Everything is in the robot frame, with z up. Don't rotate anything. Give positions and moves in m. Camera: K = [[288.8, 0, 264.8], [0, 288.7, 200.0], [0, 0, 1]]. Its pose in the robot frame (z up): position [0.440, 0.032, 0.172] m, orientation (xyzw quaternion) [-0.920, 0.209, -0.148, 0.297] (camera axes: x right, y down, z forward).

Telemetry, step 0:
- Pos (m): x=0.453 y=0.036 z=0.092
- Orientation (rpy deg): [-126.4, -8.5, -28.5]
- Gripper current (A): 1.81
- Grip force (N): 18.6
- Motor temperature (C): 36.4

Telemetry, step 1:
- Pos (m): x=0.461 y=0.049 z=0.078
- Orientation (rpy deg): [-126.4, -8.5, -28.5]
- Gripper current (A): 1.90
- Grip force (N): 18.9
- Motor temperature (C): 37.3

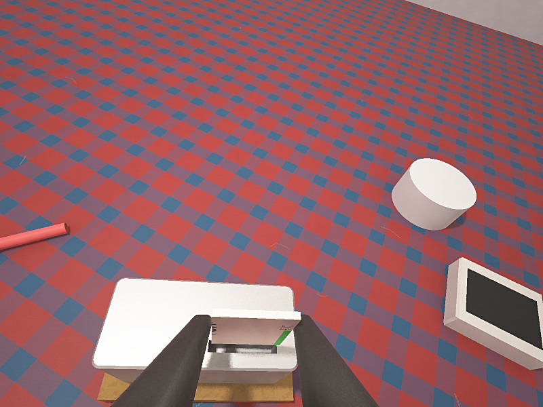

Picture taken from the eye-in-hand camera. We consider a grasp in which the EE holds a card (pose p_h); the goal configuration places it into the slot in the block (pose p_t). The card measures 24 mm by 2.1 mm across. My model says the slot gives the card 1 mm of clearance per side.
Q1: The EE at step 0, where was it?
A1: x=0.453 y=0.036 z=0.092
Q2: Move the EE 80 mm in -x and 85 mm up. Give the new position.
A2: x=0.381 y=0.049 z=0.163
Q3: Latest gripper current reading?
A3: 1.90 A
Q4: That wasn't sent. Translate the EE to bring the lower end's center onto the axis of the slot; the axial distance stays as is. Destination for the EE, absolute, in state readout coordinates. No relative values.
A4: x=0.461 y=0.049 z=0.078
